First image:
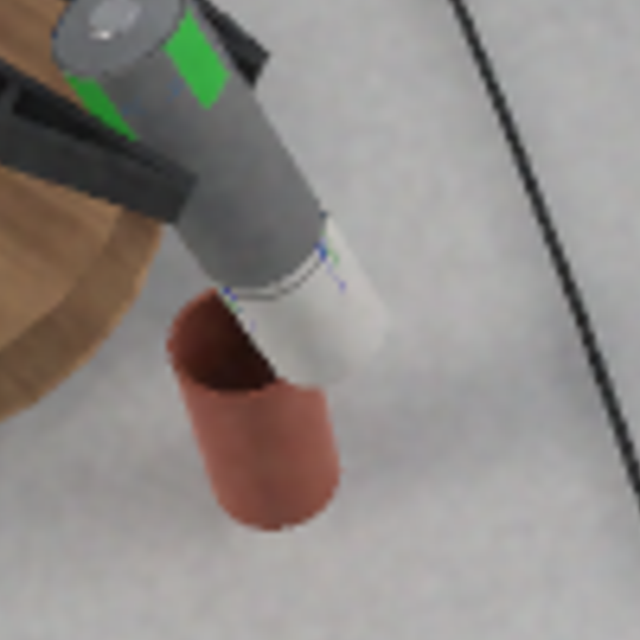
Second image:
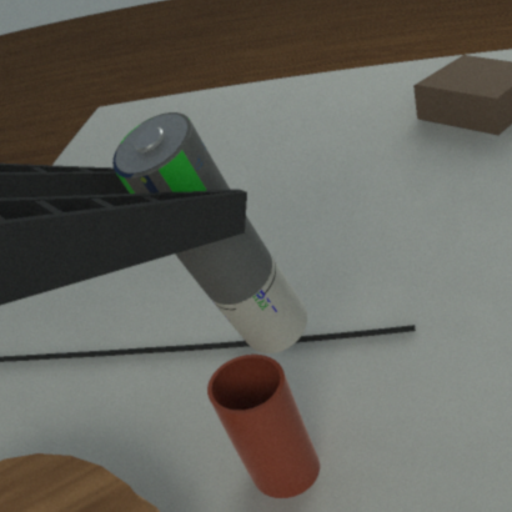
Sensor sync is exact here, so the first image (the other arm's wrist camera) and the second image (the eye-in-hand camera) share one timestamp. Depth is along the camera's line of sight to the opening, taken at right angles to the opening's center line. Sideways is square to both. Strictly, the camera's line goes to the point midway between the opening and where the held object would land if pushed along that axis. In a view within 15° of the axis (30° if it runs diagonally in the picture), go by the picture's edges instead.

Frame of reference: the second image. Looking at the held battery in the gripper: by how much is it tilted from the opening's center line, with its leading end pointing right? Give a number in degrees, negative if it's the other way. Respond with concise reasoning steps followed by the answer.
Leading end at x=275, y=323
50 mm back along its center line: x=184, y=194
If it were straight, that would be at x=225, y=153
The difference has a component of 50.9 px left
At about 4.53 px/mm, that's 50.9 / 4.53 = 11.2 mm
Its tail end leans asin(11.2 / 50) = 13° that way, so its leading end points right
=> 13
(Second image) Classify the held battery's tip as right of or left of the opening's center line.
Right
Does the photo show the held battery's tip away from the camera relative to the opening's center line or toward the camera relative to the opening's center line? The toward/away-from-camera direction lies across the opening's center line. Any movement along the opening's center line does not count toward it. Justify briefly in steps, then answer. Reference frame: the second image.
The second image: leading end at x=275, y=323, opening at x=245, y=383
The first image: leading end at x=329, y=336, opening at x=239, y=340
Let g be the gap along the axis, d the offset away from the second image's camera, and s the offset to the right in the second image
s ≈ 13.2 mm
In the second image it looks 11.3 mm out along the axis: 0.73 g + 0.69 d - 0.04 s = 11.3
In the first image it looks 12.5 mm across the axis (right is positive): 0.93 d + 0.37 s = 12.5
Solving: g = 8.5 mm, d = 8.2 mm
=> Away
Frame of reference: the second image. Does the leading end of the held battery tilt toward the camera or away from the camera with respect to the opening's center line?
Away
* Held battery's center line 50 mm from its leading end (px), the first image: x=172, y=103
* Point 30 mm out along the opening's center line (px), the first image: x=205, y=216
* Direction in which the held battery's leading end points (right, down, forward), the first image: [0.31, 0.50, 0.81]
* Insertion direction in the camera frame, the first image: [0.03, 0.47, 0.88]
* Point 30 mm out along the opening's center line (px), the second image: x=209, y=293
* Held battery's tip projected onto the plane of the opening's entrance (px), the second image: x=283, y=346
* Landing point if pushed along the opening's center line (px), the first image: x=336, y=368
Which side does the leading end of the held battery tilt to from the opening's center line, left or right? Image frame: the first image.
Right
